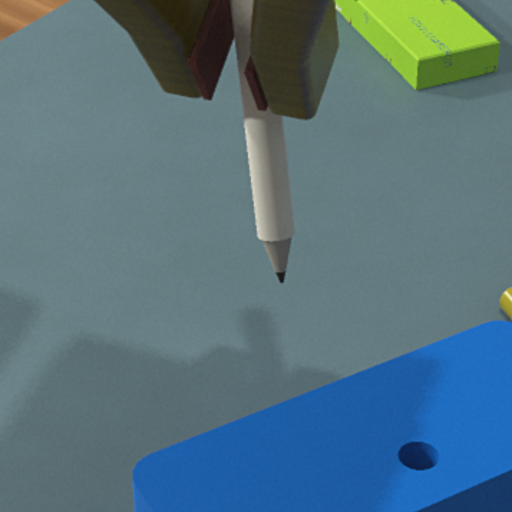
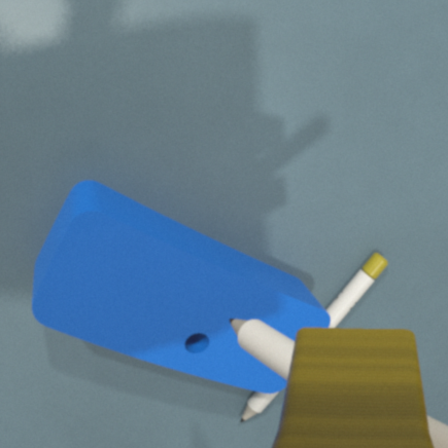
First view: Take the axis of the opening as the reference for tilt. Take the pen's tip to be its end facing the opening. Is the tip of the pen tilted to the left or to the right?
The tip is tilted to the right.
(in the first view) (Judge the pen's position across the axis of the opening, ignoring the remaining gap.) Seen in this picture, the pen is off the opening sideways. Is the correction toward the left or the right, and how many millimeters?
Toward the right, 29.7 mm
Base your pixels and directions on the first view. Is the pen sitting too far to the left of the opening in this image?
Yes
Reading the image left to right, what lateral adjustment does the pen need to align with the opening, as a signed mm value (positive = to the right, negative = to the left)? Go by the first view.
+29.7 mm
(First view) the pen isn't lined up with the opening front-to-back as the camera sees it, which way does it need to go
forward, toward the camera
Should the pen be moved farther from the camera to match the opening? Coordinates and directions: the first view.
No
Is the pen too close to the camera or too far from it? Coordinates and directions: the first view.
Too far
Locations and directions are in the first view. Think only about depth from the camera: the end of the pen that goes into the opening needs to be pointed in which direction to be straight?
Away from the camera
